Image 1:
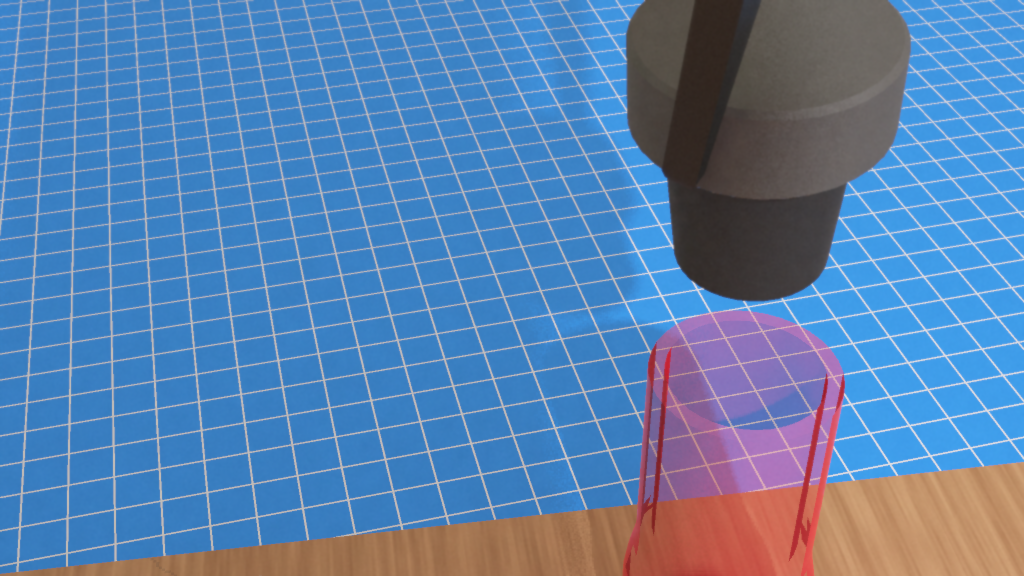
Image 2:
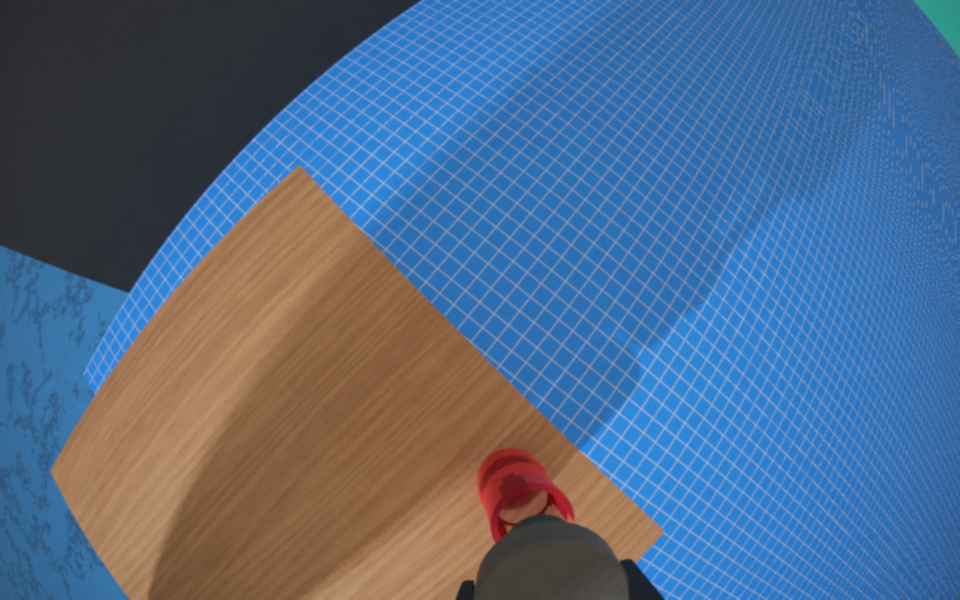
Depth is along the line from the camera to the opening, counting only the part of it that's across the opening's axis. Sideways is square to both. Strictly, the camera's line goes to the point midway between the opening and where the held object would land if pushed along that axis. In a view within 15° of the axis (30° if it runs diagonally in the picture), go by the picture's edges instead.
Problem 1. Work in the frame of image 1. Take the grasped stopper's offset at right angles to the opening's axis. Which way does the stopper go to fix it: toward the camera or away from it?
Away from the camera, 1.7 mm.
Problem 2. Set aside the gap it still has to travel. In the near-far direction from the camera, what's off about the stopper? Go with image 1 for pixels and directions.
It's too near the camera.
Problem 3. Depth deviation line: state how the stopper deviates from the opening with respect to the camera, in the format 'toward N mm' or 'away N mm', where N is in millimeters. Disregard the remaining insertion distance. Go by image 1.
toward 1.7 mm
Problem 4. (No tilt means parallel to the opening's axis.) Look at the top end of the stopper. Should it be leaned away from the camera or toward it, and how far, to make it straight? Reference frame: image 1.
Away from the camera, 6 degrees
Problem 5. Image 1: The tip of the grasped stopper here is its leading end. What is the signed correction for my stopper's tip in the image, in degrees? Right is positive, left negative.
-2°
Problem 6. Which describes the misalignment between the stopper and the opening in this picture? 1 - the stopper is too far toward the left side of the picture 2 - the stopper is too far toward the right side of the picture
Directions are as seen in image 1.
1
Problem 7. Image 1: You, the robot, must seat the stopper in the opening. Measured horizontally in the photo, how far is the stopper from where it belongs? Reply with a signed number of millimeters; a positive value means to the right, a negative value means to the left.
-2.2 mm
